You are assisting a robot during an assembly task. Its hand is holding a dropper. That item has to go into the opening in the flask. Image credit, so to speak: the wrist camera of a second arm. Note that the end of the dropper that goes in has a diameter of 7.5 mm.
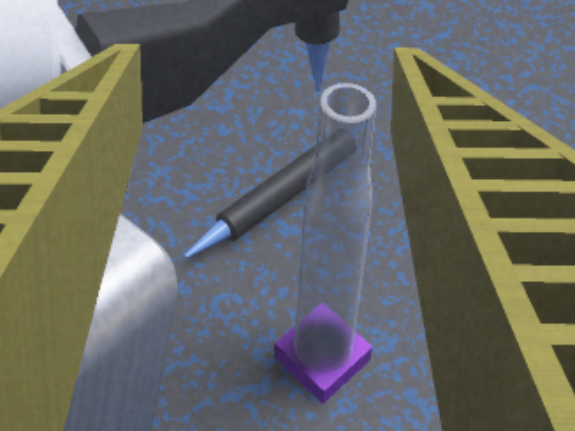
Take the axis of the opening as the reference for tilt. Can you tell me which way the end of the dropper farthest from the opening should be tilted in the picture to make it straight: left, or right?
Right
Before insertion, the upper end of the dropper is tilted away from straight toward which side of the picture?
Left
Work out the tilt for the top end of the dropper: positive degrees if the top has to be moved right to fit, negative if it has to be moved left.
+4°
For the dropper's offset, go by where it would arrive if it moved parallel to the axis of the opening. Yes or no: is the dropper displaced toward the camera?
No
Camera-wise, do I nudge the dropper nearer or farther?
nearer
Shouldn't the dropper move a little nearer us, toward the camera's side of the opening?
Yes
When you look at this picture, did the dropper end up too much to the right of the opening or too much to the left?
left
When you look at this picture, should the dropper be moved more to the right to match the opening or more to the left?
right
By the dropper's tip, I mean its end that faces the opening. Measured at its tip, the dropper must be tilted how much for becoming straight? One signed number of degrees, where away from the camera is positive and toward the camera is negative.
+4°
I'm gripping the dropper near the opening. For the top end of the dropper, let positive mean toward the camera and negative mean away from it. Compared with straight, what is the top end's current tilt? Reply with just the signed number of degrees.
-4
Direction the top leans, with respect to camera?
Away from the camera.
